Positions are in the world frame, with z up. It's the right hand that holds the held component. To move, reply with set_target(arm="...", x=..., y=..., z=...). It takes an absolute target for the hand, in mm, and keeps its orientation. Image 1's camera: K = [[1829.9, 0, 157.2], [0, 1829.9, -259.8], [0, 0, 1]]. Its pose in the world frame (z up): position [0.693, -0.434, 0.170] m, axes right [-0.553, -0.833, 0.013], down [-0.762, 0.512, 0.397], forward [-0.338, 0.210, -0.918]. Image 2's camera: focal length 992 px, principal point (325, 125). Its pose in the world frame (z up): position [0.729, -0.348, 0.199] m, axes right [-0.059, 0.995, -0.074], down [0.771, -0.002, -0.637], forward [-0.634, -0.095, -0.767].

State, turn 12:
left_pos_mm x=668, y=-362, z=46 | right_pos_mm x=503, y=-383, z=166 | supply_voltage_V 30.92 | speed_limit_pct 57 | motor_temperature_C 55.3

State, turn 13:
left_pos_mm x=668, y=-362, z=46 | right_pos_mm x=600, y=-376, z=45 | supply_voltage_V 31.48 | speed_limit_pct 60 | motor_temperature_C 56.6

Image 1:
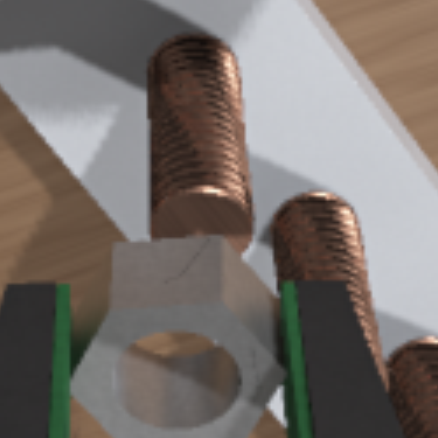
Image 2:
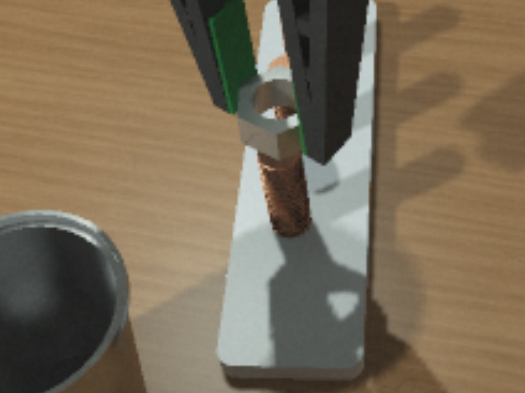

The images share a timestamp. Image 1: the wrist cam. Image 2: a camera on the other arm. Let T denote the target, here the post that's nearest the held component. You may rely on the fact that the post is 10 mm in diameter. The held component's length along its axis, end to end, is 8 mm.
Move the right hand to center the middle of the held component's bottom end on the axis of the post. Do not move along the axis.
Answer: set_target(arm="right", x=598, y=-378, z=45)
